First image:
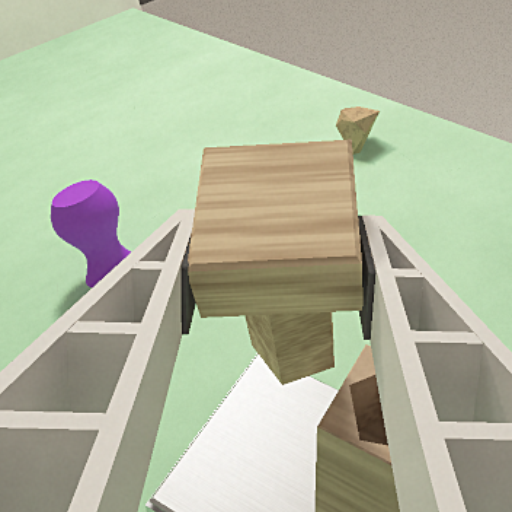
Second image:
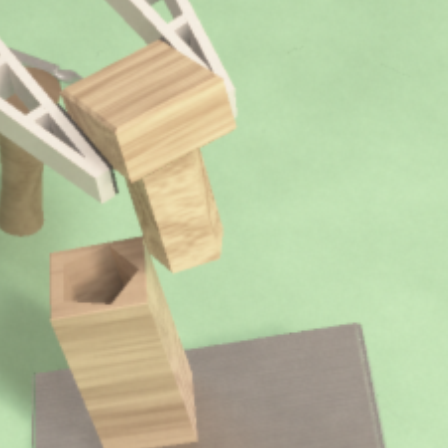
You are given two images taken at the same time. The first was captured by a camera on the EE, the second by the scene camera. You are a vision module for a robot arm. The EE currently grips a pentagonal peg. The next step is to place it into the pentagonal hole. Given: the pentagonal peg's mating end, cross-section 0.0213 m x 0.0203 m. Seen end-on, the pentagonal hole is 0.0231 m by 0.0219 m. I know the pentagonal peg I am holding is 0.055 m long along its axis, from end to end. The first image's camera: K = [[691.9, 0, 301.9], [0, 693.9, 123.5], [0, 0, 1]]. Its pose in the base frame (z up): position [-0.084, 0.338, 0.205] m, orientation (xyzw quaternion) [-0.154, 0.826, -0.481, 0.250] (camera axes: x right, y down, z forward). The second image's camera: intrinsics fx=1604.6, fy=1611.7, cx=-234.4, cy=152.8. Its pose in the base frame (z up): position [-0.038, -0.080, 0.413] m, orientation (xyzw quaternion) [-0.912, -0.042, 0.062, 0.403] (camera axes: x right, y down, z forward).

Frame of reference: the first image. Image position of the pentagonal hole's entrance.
x=395, y=407

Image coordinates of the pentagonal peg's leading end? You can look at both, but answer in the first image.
x=296, y=343

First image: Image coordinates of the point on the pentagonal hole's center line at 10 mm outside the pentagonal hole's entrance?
x=398, y=381

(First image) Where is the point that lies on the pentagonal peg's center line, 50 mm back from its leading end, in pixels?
x=277, y=213

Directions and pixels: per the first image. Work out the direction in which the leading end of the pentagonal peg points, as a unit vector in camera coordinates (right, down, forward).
[0.07, 0.73, 0.68]

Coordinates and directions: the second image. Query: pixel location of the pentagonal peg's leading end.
x=188, y=247

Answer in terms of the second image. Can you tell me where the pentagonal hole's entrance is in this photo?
x=97, y=276

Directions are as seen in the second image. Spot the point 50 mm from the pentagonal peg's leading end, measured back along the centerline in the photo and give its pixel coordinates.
x=142, y=97

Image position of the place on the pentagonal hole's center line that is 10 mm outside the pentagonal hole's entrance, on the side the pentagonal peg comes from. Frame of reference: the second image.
x=87, y=252

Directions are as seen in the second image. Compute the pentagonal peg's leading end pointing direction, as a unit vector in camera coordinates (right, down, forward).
[0.36, 0.81, 0.46]

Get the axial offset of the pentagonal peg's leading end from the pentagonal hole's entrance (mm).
5.4 mm

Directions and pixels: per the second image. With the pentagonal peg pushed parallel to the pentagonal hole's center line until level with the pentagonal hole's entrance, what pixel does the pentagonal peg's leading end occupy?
x=192, y=261

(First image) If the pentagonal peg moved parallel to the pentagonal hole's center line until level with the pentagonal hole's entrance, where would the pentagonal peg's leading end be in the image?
x=296, y=357

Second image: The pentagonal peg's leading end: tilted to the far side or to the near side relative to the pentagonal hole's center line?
near side

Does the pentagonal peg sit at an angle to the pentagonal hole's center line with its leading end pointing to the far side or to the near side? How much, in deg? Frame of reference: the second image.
near side, 9 deg

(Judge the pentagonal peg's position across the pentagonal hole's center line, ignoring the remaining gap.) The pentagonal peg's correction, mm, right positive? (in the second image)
-26.4 mm

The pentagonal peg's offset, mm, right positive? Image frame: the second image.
26.4 mm

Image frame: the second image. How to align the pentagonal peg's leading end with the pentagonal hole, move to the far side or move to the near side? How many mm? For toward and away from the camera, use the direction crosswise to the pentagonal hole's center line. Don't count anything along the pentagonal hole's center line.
far side, 5.9 mm

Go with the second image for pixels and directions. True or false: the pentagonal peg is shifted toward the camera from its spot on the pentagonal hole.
True
